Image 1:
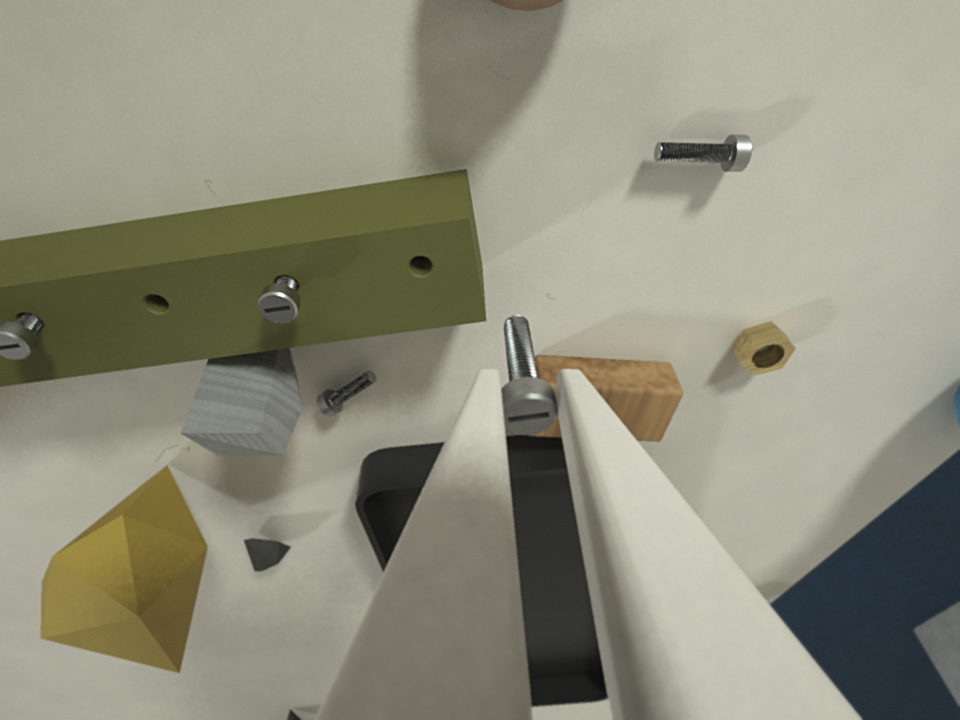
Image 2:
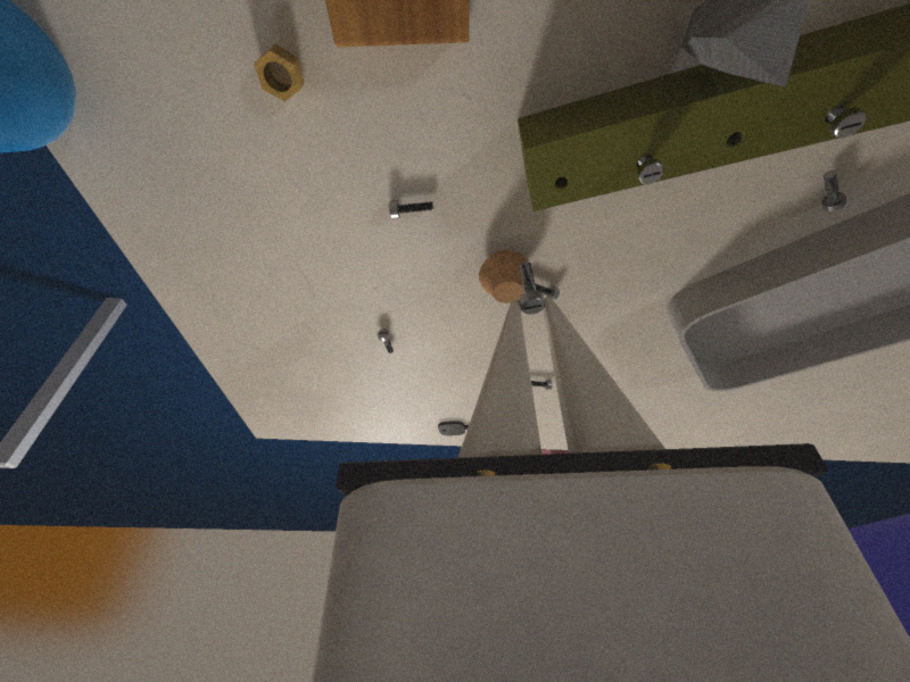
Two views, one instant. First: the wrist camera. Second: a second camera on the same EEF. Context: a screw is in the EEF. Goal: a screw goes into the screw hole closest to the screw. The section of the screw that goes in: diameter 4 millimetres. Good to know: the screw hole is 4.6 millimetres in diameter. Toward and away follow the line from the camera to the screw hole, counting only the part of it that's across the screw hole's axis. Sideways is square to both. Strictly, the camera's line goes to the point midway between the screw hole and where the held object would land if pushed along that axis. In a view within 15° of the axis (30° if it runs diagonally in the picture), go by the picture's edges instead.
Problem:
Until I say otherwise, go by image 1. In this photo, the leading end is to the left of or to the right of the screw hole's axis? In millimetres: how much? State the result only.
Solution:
Right, 16.3 mm
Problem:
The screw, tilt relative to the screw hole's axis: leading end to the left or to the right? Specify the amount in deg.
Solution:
0.0 deg
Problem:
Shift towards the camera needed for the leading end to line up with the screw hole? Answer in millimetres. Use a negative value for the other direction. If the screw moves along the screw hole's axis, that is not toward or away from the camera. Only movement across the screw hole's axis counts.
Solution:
-9.1
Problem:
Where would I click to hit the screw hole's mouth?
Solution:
[420, 266]
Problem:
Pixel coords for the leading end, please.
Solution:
[516, 324]
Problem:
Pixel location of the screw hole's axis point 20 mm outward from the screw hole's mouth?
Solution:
[415, 327]
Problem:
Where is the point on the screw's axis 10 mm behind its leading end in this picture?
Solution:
[522, 369]
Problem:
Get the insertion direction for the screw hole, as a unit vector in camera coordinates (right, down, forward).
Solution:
[-0.03, -0.66, 0.75]
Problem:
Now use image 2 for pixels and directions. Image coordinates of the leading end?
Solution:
[525, 265]
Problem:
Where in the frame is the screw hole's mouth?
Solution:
[561, 183]
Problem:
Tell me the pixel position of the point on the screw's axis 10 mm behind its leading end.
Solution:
[529, 286]
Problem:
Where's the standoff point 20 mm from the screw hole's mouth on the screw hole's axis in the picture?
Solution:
[571, 216]
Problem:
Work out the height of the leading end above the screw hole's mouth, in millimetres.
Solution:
31.5 mm
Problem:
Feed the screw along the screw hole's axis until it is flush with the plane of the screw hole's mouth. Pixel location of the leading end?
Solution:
[516, 210]
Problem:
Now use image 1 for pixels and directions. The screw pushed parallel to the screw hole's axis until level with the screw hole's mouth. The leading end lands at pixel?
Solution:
[502, 224]
